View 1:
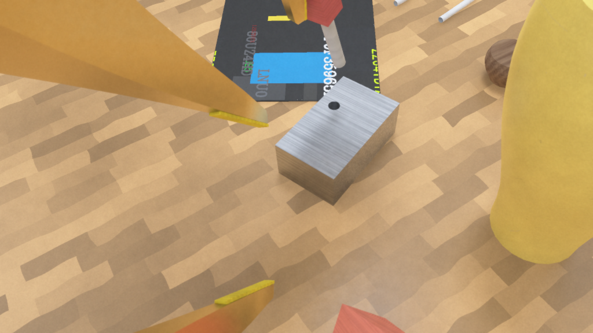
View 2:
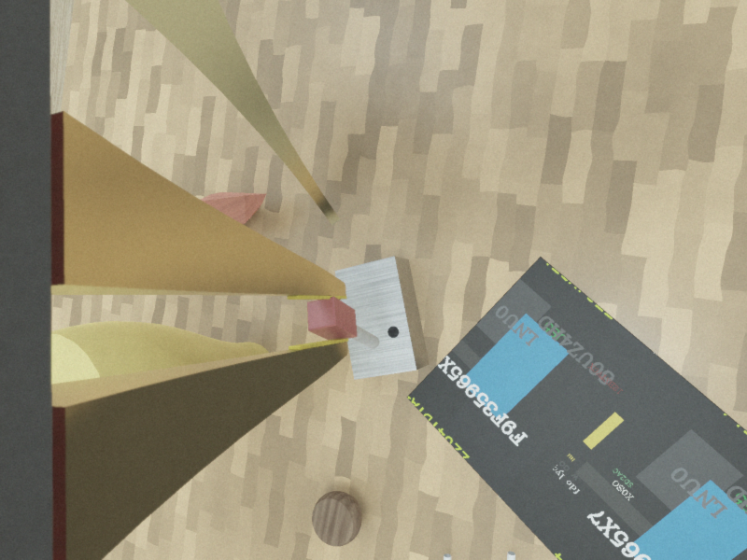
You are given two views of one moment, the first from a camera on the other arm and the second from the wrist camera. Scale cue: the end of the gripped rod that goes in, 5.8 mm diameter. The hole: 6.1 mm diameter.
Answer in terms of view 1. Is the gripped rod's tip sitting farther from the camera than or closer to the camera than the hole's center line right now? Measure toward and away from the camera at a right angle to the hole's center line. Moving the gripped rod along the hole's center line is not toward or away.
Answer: Farther

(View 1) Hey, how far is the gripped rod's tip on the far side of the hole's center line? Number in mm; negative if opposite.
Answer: 2.4

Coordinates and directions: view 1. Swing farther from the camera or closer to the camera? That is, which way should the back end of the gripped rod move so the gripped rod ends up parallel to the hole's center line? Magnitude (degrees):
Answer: Farther, 10.9°

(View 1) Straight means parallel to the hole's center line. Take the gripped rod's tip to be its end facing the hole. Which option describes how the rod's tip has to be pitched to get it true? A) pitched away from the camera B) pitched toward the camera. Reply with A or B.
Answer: B

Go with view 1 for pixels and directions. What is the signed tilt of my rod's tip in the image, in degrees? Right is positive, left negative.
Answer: 11.6°

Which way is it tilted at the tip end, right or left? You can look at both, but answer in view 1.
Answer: right
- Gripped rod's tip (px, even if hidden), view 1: x=339, y=63
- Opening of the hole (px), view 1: x=334, y=105
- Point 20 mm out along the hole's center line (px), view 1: x=334, y=76
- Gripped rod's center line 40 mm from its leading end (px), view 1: x=321, y=2
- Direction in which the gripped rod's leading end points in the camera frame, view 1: [0.26, 0.43, 0.87]
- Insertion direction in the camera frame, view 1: [0.05, 0.59, 0.80]
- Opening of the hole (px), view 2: x=393, y=332
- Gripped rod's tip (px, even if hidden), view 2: x=373, y=342
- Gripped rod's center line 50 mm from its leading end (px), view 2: x=325, y=315
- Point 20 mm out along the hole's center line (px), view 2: x=378, y=334
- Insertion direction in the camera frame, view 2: [0.38, 0.03, 0.92]
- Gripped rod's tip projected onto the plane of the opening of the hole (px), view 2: x=393, y=338
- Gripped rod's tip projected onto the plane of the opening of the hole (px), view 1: x=338, y=102
